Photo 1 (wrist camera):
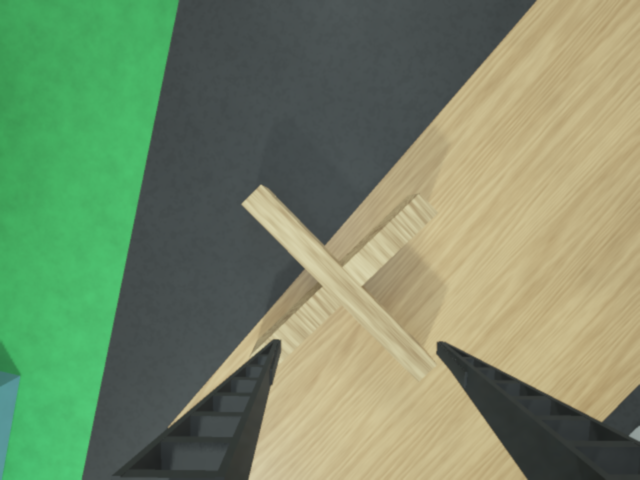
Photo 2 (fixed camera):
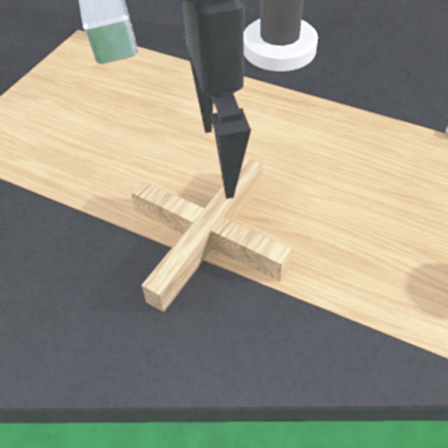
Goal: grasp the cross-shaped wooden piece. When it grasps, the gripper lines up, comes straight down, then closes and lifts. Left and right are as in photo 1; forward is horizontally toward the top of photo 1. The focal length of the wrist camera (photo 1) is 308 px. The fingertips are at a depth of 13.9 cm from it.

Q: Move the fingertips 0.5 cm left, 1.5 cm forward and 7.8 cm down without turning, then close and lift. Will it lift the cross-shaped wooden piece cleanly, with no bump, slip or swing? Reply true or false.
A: true

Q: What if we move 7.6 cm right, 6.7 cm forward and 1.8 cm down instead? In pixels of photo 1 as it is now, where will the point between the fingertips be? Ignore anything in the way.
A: (510, 199)
